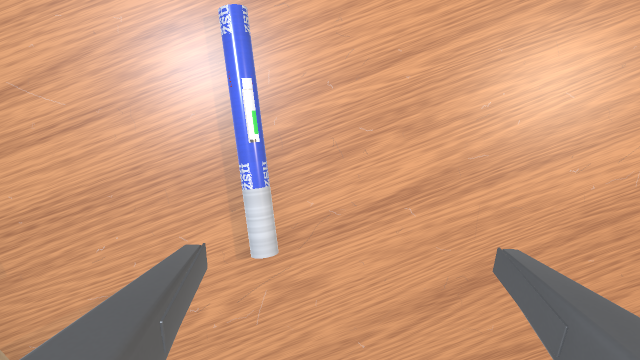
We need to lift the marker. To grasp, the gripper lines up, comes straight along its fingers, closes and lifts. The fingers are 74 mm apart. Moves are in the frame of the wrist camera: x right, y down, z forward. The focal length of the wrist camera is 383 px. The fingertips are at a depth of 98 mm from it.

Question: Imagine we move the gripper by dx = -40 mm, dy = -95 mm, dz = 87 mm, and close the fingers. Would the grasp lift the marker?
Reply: No
